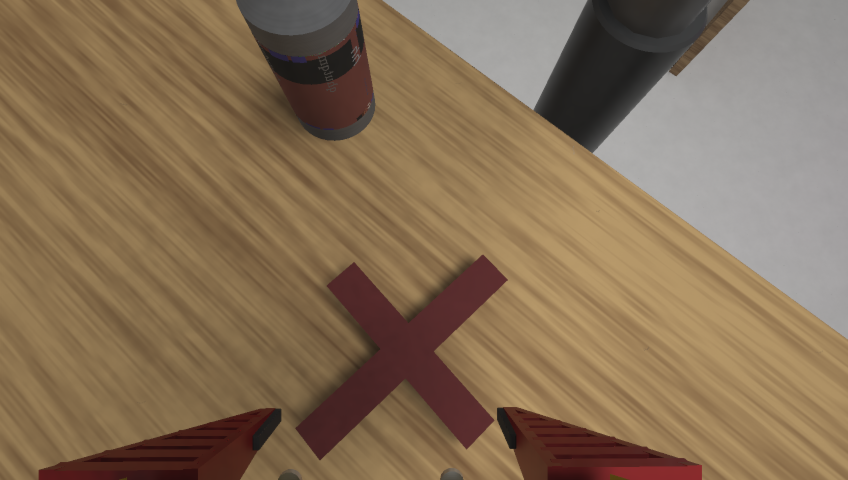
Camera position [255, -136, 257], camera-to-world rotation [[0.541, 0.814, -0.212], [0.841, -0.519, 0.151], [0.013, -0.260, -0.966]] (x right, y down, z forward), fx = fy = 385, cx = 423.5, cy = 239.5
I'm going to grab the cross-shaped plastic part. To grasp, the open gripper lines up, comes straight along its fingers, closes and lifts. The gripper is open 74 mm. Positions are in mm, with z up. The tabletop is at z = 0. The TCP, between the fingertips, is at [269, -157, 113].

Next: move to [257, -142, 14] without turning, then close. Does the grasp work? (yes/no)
yes

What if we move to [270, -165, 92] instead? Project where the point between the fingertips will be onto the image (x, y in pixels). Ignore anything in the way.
[377, 417]

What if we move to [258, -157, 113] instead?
[373, 385]

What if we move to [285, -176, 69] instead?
[380, 454]

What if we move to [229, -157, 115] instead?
[331, 314]

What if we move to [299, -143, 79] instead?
[461, 442]

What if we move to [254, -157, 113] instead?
[367, 375]
